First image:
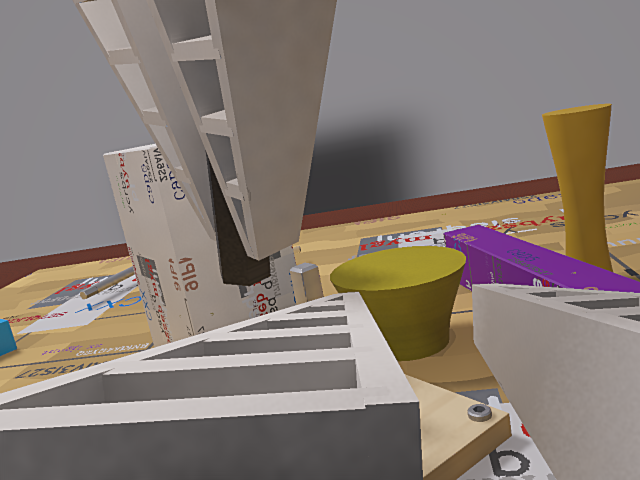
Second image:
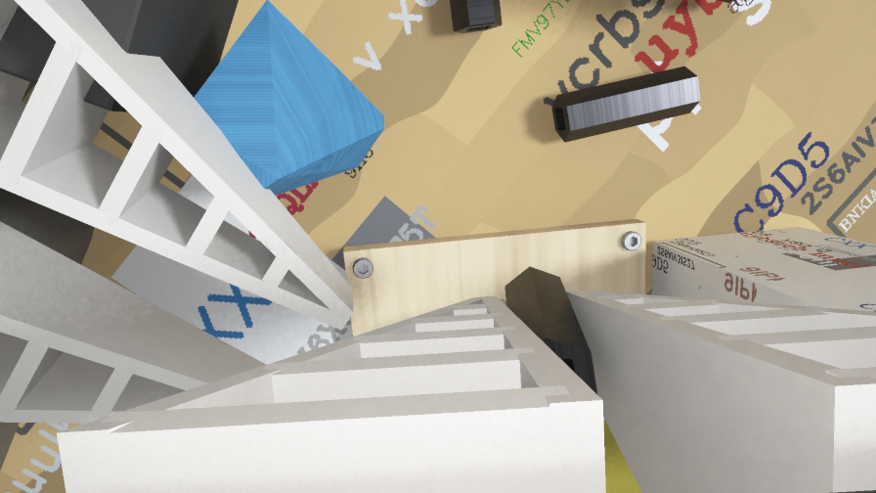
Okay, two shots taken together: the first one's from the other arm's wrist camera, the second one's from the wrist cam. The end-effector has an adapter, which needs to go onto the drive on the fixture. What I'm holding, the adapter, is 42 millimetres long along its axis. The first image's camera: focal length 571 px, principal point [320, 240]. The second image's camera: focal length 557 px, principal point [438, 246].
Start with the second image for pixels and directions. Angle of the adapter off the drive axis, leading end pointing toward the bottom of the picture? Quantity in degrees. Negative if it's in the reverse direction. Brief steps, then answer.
Leading end at [534, 296]
20 mm back along its center line: [542, 328]
If it were straight, that would be at [565, 326]
The difference has a component of 1.8 px toward the bottom of the picture
At about 4.81 px/mm, that's 1.8 / 4.81 = 0.4 mm
Its rear end leans asin(0.4 / 20) = 1° that way, so its leading end points toward the top of the picture
Final answer: -1

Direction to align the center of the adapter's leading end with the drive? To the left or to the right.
Right

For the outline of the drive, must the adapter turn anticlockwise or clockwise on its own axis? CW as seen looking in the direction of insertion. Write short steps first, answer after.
Across its leading end, its midline runs from [507, 300] to [562, 291]
Matched to the drive, that would run from [507, 297] to [562, 295]
So it's rolled about 8° anticlockwise
Final answer: Clockwise

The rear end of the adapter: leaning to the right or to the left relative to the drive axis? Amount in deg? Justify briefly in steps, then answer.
Leading end at [534, 296]
20 mm back along its center line: [542, 328]
If it were straight, that would be at [565, 326]
The difference has a component of 22.4 px to the left
At about 4.9 px/mm, that's 22.4 / 4.9 = 4.6 mm
Its rear end leans asin(4.6 / 20) = 13° that way, so its leading end points to the right
Final answer: Left, 13°

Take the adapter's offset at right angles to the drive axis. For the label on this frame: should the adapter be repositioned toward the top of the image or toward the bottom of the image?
Bottom

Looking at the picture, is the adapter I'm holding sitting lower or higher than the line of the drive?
higher
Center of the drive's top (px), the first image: [303, 265]
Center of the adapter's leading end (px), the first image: [245, 274]
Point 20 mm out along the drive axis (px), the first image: [290, 199]
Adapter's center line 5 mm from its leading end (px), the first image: [243, 258]
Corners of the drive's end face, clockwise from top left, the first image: [290, 267], [305, 262], [315, 264], [301, 269]
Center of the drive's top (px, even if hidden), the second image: [537, 366]
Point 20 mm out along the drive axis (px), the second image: [566, 406]
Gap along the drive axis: 3.9 mm
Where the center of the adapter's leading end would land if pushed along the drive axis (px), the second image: [529, 291]
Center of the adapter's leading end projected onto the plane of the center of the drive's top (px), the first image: [248, 288]

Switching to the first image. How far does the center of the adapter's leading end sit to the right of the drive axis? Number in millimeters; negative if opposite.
-16.4

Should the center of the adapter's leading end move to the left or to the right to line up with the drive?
Right

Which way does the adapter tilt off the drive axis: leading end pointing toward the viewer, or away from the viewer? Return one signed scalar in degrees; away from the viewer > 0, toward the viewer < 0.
12

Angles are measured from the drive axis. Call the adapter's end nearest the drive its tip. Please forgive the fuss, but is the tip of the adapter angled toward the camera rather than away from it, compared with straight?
No
